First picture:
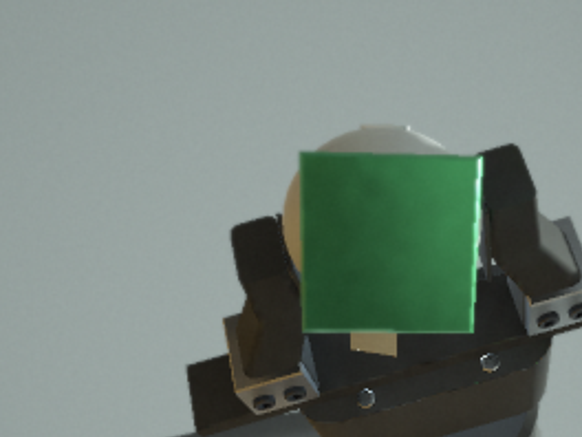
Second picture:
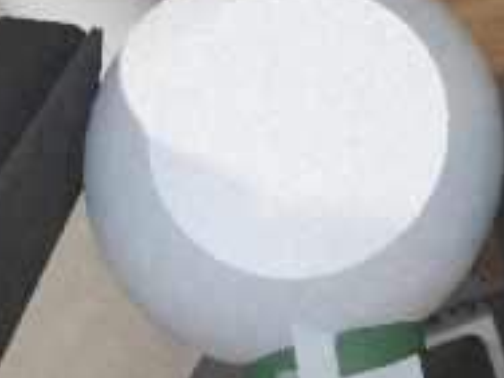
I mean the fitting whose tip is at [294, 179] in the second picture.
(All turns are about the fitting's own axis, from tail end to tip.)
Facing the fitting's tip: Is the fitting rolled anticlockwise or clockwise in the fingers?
Clockwise
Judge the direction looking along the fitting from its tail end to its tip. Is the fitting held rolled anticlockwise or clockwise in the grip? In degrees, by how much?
17 deg anticlockwise
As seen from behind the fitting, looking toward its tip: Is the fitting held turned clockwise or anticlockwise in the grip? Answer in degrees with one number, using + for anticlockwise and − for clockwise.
17
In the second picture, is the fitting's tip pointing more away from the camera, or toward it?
Away
